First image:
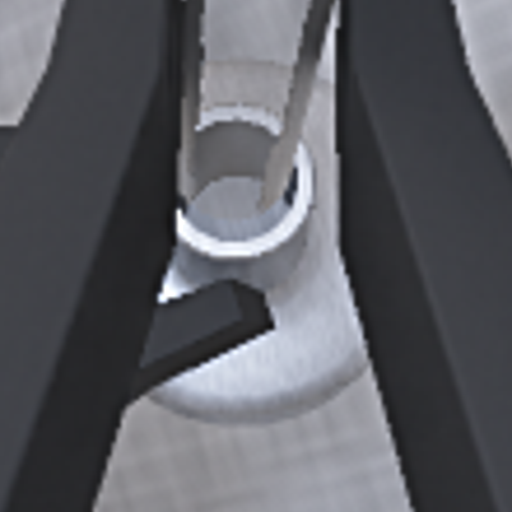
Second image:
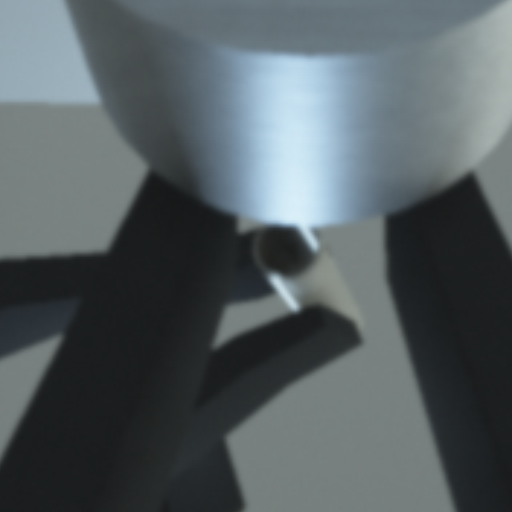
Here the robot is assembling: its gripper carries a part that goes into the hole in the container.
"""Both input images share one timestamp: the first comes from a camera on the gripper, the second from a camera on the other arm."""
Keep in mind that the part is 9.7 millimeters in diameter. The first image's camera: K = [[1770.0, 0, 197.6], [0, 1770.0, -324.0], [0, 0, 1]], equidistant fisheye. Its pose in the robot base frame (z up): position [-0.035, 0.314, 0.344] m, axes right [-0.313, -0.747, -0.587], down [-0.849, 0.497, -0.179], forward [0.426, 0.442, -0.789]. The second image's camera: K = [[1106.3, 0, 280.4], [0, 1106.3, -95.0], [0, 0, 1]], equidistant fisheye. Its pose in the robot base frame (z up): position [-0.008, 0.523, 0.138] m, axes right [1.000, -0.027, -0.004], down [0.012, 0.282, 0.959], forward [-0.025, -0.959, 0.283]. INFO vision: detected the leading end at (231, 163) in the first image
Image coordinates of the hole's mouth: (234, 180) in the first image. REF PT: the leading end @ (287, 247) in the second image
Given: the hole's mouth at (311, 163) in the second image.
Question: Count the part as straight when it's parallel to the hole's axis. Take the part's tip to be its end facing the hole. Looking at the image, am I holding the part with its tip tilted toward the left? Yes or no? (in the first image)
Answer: Yes
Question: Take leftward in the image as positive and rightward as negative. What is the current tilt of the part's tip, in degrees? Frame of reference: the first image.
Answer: 4°
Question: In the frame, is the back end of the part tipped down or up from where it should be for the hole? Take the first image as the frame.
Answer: up
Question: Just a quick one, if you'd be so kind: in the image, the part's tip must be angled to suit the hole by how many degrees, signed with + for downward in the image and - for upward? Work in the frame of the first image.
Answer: -9°
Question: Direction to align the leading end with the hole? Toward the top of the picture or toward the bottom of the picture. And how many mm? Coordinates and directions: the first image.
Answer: up, 4 mm
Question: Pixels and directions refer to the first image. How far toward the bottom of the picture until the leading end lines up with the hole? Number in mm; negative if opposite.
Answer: -4
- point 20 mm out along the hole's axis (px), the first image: (231, 138)
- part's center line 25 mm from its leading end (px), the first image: (251, 38)
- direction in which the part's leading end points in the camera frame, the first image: [-0.04, 0.58, 0.81]
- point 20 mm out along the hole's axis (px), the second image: (311, 222)
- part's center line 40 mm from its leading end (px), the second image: (320, 297)
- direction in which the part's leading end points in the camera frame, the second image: [-0.15, -0.50, -0.85]
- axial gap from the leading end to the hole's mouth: 27 mm
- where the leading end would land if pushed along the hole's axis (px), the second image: (282, 171)
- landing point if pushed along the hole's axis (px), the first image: (235, 217)
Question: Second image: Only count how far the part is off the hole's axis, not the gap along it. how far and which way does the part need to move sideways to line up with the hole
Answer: 3 mm right
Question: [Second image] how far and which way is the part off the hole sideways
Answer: 3 mm left
